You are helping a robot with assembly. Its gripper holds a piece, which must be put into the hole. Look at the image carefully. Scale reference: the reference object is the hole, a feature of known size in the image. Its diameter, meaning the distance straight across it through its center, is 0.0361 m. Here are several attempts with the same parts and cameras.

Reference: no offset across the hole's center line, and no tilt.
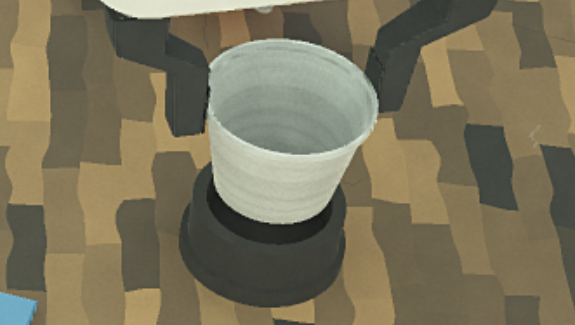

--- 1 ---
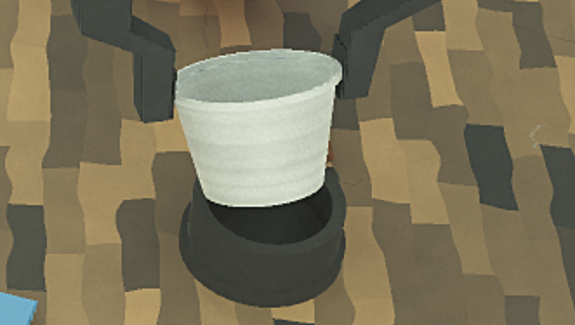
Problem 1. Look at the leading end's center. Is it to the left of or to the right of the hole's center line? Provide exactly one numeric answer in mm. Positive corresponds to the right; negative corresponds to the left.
-2.5
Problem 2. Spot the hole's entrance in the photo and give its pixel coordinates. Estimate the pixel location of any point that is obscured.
x=269, y=199
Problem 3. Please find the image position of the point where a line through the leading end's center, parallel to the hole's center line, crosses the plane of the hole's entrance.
x=258, y=210

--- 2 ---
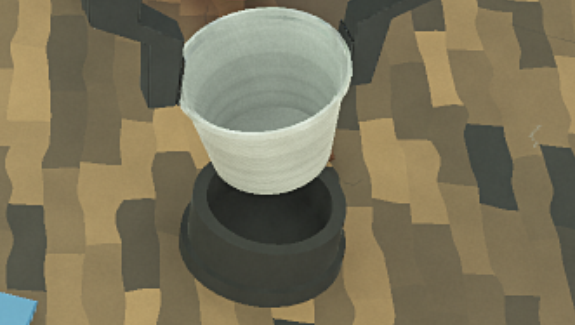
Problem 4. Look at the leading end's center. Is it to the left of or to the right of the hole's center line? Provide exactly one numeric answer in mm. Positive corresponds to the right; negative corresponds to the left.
-2.2
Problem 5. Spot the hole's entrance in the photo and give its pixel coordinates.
x=269, y=199
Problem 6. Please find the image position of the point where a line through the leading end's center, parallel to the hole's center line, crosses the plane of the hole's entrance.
x=264, y=185

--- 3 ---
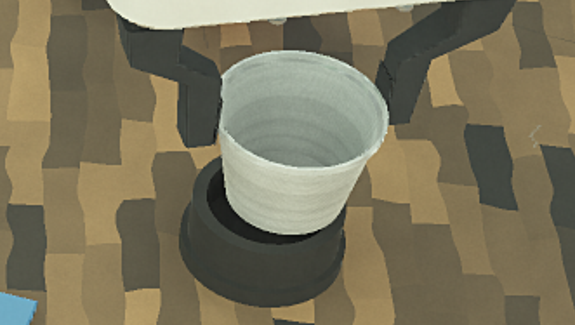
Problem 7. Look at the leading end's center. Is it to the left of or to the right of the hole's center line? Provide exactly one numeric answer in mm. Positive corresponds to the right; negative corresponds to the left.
3.7
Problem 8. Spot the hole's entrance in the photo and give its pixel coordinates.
x=269, y=199
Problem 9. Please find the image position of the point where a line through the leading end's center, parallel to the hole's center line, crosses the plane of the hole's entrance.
x=283, y=199

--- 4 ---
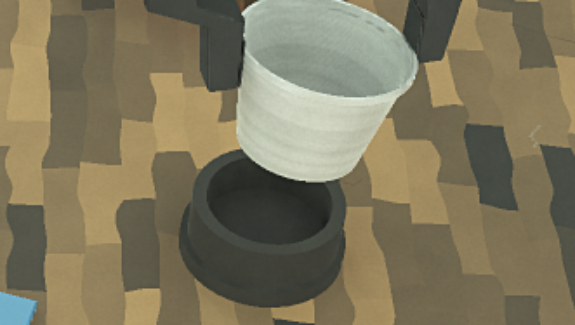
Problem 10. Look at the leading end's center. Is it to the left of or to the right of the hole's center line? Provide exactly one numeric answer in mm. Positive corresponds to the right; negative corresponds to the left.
4.5
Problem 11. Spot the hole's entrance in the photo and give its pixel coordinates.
x=269, y=199
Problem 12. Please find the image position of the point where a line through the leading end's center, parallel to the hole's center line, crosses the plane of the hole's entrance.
x=281, y=223

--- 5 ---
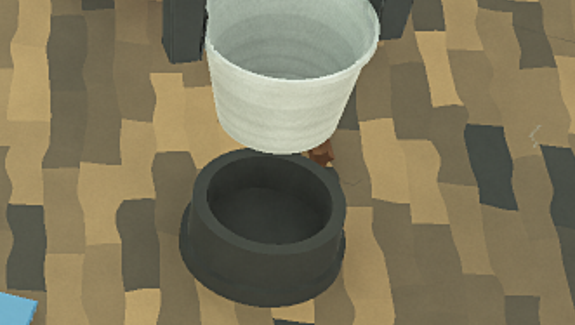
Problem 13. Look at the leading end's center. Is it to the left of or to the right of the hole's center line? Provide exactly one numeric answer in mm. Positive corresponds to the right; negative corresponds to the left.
-2.4
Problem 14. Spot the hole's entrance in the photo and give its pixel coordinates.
x=269, y=199
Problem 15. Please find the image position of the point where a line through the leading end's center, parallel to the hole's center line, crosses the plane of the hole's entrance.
x=264, y=183

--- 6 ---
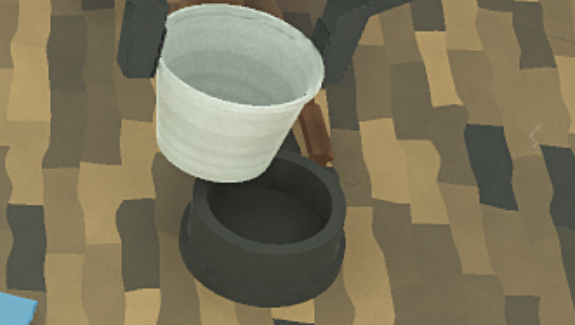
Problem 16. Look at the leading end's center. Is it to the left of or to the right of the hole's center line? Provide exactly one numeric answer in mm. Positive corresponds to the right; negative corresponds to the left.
-18.2
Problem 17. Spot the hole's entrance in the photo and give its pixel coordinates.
x=269, y=199
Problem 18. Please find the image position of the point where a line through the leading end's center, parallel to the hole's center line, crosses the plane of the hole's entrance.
x=211, y=164

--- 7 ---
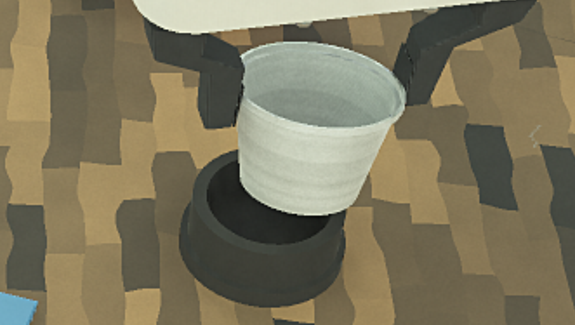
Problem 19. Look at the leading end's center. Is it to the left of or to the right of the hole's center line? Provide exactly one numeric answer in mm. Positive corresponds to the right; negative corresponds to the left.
7.2
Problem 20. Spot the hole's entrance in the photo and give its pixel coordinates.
x=269, y=199
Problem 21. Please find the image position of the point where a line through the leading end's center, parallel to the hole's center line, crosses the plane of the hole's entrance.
x=295, y=197
